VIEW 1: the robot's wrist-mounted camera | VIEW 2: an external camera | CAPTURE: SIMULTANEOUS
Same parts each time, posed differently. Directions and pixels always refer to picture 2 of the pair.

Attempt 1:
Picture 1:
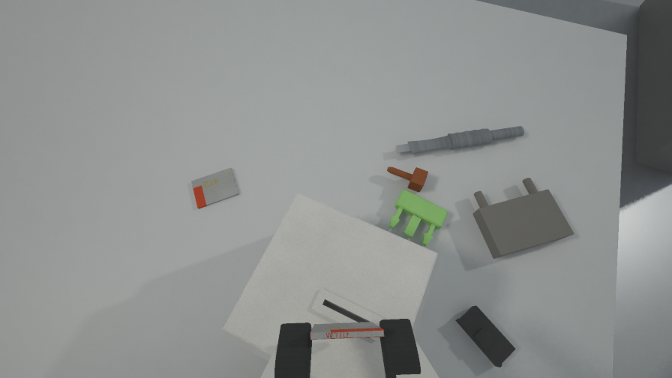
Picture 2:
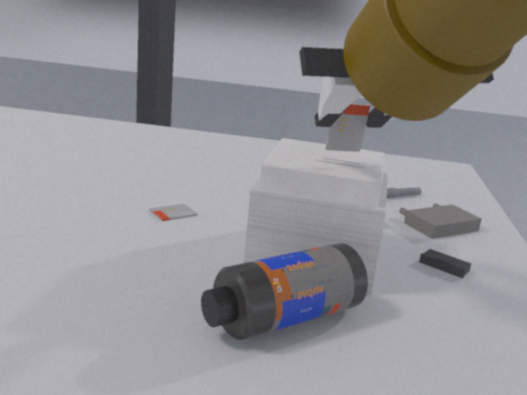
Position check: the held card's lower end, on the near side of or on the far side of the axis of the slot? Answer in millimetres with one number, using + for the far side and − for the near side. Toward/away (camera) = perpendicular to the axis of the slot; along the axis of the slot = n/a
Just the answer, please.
-5
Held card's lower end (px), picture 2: [342, 150]

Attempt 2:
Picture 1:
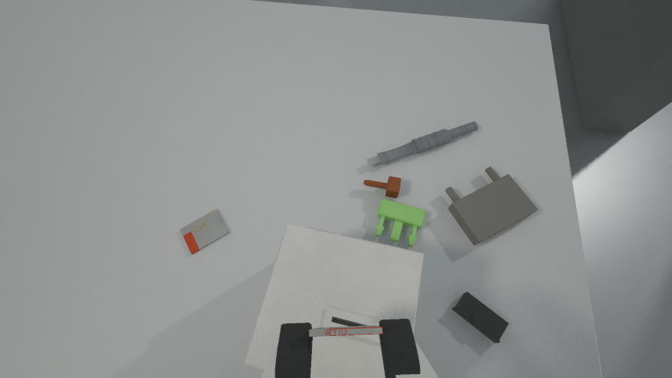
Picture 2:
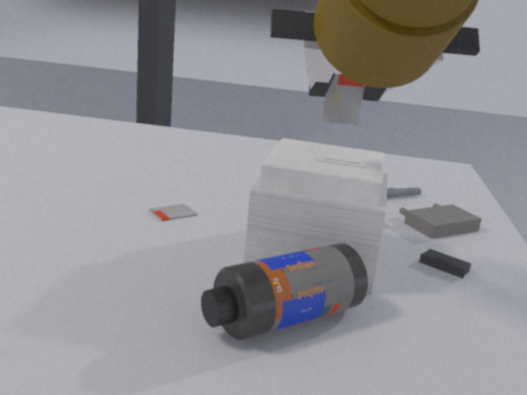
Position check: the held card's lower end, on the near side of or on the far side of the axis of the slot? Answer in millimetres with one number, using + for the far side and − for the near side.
-3
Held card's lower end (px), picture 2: [339, 123]
